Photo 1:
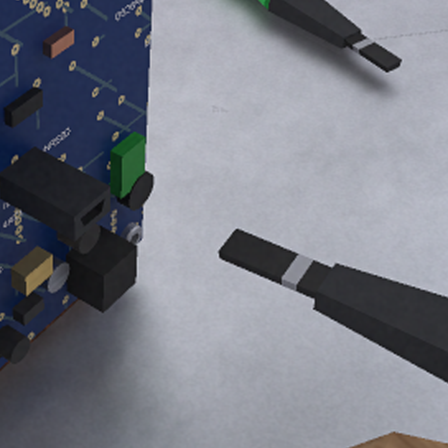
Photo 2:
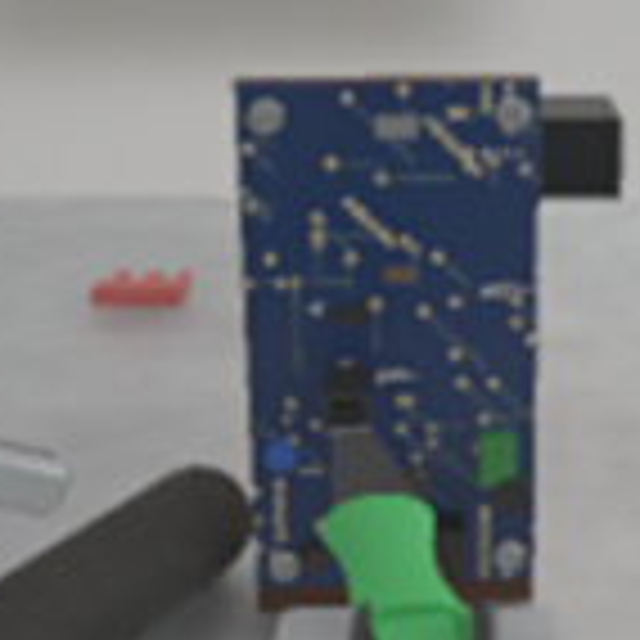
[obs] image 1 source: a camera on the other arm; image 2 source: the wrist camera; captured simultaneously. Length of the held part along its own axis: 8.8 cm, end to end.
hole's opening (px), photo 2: [346, 407]
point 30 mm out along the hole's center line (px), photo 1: [258, 304]

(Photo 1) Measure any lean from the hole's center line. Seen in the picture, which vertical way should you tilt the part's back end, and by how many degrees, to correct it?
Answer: Down, 5°
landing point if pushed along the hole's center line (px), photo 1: [92, 174]
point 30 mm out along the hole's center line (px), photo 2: [344, 477]

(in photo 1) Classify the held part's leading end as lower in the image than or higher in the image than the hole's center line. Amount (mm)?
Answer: 5.3 mm higher

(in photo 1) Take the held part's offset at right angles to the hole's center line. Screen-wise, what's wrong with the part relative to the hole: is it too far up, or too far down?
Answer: It's too far up on the screen.
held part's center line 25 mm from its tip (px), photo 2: [363, 476]
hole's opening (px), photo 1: [92, 213]
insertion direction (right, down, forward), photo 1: [-0.77, -0.42, 0.49]
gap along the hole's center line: 23.8 mm
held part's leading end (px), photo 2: [344, 411]
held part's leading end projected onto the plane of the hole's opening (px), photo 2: [345, 363]
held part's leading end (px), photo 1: [226, 244]
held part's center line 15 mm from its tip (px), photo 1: [327, 286]

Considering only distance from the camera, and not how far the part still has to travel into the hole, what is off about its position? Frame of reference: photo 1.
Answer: It is too close to the camera

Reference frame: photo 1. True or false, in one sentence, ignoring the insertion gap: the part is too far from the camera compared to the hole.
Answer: False, it is not too far from the camera.

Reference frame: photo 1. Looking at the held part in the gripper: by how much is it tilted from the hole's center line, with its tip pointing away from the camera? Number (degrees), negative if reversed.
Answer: -4
